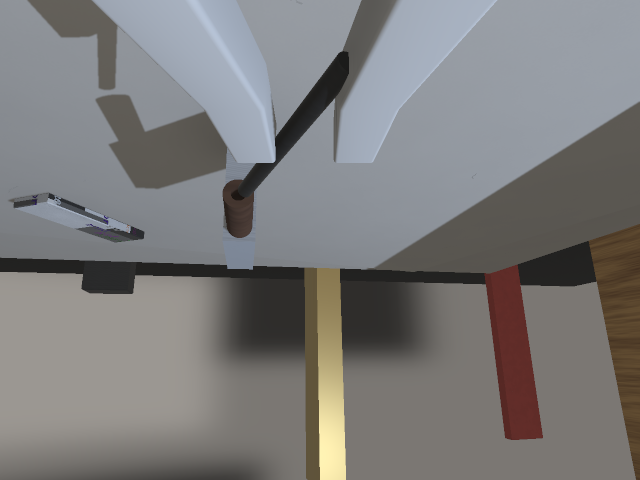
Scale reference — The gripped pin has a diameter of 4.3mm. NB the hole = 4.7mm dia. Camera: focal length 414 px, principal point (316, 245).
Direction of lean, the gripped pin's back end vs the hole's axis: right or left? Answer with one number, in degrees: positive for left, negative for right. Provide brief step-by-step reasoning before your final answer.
Tip at (244, 190)
50 mm back along its center line: (323, 93)
If it were straight, that would be at (244, 78)
The difference has a component of 79.2 px right
At about 5.54 px/mm, that's 79.2 / 5.54 = 14.3 mm
Its back end leans asin(14.3 / 50) = 17° that way, so its tip points left
=> -17

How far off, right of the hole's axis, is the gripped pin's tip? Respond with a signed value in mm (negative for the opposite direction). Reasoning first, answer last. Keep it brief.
Tip at (244, 190), hole at (238, 193)
Gap along the axis ≈ 7.9 mm
Pushed straight in, it lands at (244, 200)
Its miss has a component of 6.3 px right
Scale that way ≈ 3.3 px/mm
Offset = 6.3 / 3.3 = 1.9 mm
=> 1.9

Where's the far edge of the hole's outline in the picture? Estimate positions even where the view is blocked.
(238, 186)

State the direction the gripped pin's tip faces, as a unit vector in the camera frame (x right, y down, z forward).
[-0.44, 0.25, 0.86]
